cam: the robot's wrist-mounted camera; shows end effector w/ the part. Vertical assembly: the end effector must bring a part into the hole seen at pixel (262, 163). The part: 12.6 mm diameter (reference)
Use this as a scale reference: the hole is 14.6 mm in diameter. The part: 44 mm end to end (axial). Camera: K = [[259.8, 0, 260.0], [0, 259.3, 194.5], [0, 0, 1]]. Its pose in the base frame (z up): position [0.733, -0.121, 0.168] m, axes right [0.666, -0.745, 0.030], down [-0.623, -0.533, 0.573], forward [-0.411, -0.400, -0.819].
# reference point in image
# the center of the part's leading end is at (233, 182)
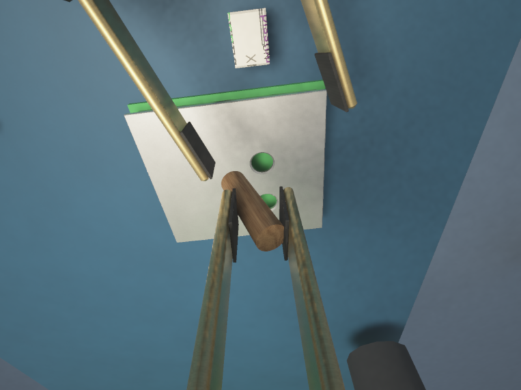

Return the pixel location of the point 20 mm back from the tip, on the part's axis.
(247, 203)
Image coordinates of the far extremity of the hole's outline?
(261, 173)
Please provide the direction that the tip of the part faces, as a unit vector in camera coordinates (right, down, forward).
[-0.40, -0.51, 0.76]
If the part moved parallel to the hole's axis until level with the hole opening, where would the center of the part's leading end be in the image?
(237, 146)
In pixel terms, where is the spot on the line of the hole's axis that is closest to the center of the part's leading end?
(265, 201)
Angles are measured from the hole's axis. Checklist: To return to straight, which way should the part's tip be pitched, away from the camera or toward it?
The tip should be pitched 2° toward the camera.
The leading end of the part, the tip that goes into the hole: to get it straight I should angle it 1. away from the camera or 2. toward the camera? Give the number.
2
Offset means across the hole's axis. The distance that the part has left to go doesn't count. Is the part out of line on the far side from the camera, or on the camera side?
On the camera side, 12 mm.
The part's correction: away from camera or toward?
Away from the camera.
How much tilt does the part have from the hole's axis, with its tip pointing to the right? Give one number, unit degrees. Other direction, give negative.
-22
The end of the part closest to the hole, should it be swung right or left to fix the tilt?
It should be swung right.
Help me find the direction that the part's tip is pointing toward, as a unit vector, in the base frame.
[-0.26, 0.26, -0.93]
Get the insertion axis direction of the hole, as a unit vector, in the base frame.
[0.00, 0.00, -1.00]
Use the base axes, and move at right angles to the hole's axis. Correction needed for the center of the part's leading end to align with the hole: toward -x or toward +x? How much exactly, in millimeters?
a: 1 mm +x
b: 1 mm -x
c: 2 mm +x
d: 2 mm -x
c
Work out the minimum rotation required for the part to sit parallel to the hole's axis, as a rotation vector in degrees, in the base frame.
[-15, -15, 0]
